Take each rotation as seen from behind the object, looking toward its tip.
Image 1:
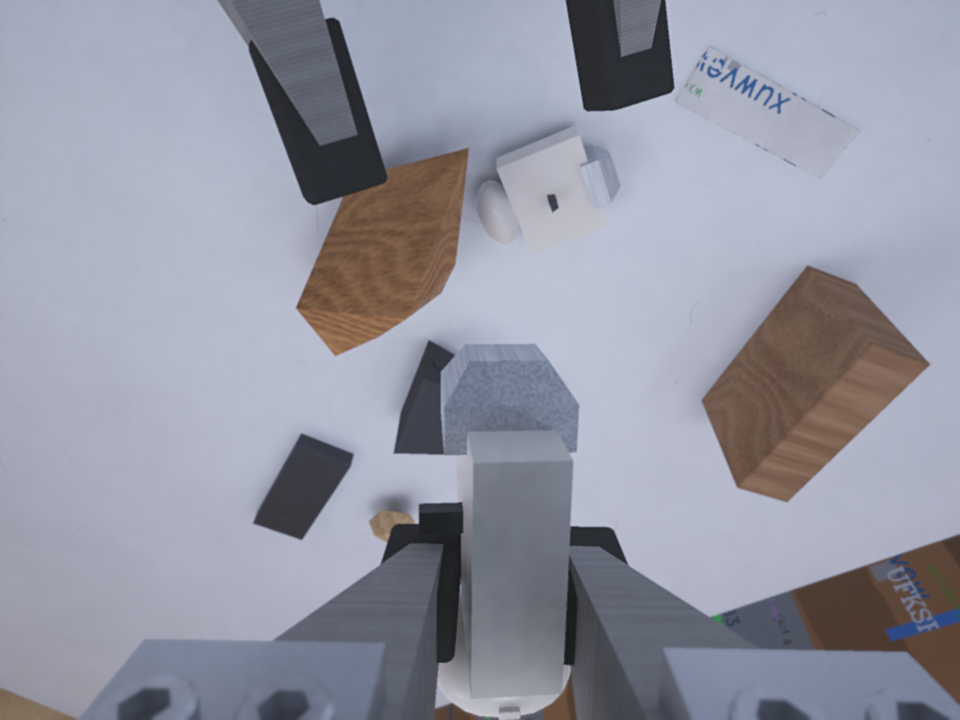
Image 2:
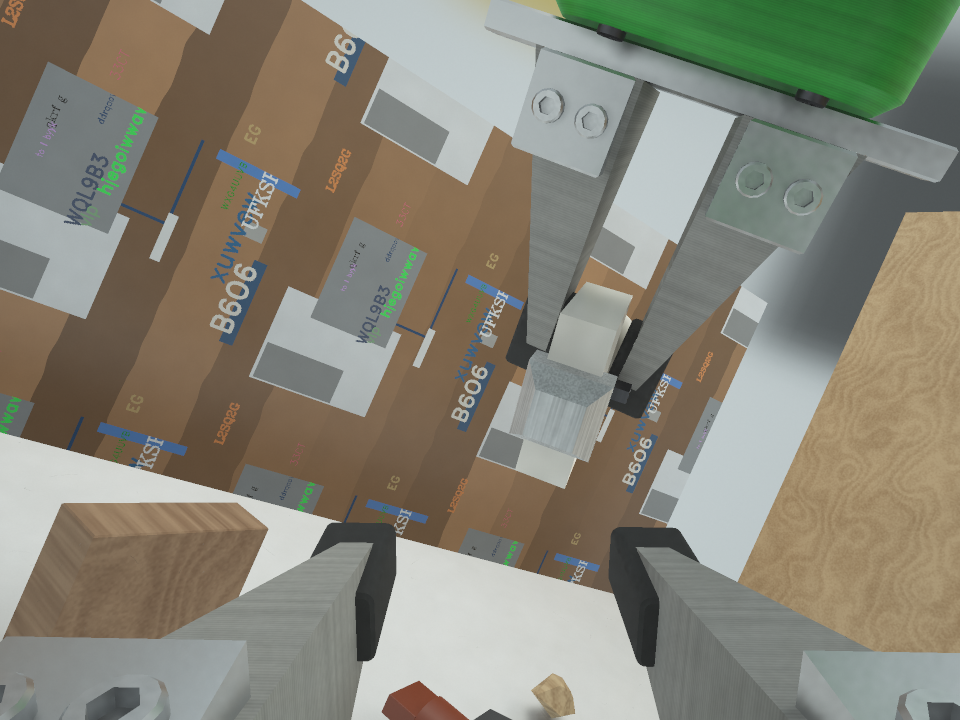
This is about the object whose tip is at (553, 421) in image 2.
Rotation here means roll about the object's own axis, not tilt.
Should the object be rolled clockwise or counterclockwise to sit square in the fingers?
Counterclockwise
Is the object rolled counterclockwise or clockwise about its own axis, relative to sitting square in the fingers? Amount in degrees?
5.5° clockwise
